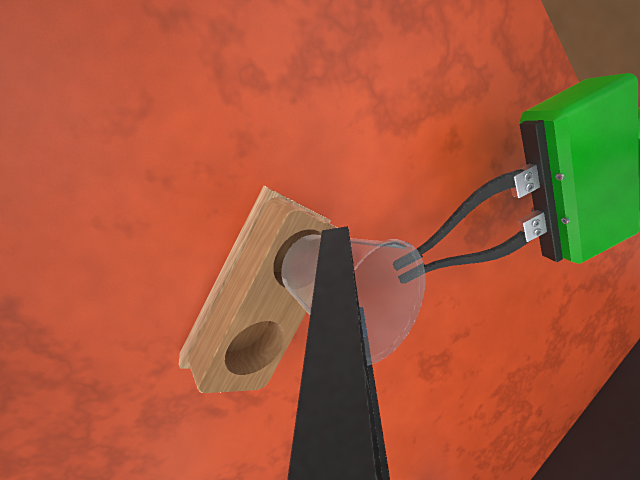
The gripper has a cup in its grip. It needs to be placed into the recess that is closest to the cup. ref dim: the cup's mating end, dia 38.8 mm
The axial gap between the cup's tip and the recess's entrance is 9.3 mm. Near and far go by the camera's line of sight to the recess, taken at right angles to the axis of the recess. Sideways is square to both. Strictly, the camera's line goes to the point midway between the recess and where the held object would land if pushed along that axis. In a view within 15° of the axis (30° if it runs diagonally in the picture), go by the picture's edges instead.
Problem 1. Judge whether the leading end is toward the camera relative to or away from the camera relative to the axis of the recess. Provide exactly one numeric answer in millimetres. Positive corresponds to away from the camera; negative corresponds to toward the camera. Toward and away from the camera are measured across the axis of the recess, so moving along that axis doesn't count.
-1.3
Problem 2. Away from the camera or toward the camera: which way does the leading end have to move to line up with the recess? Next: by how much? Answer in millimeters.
away, 1.3 mm
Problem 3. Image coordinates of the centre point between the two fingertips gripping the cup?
(345, 275)
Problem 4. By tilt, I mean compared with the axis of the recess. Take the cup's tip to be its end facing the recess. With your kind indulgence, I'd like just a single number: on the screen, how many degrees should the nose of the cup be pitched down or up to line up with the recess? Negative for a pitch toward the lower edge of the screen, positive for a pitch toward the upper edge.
+8°
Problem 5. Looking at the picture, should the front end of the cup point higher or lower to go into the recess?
higher
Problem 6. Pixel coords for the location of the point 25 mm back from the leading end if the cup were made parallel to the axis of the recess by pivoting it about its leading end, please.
(334, 287)
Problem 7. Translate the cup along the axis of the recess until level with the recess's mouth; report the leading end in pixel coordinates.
(301, 259)
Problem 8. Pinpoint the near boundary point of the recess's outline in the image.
(283, 243)
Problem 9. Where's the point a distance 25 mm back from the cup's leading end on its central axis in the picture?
(336, 279)
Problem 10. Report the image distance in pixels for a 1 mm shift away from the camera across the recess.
1.2
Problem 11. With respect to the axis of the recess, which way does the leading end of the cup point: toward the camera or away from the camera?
away
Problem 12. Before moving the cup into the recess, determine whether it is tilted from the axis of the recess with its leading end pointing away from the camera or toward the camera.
away
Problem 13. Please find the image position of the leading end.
(309, 266)
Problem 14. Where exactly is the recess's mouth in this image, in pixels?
(303, 260)
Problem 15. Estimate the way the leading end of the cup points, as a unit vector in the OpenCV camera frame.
[-0.60, -0.22, 0.77]
